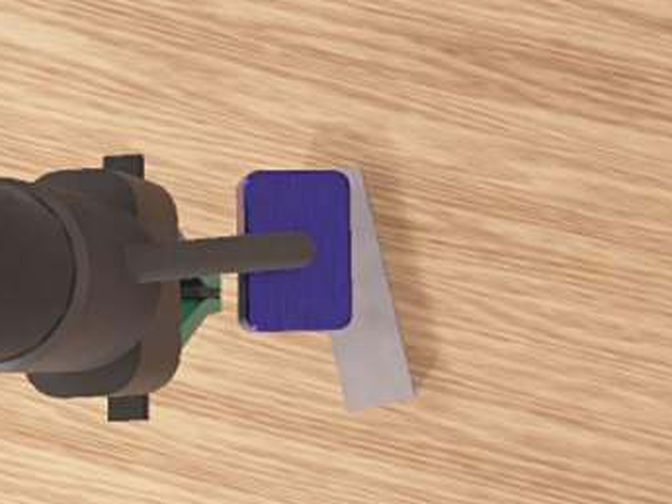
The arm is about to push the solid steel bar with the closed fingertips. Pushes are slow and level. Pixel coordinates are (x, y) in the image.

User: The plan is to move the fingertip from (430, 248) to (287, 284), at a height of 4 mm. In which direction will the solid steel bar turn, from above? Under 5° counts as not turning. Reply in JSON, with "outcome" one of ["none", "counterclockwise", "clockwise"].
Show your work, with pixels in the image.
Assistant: In the image, it goes mostly left.
The center of mass is at (354, 288).
The push's line passes above the center of mass.
Pushing left, above the center of mass, turns it counterclockwise.
Answer: {"outcome": "counterclockwise"}
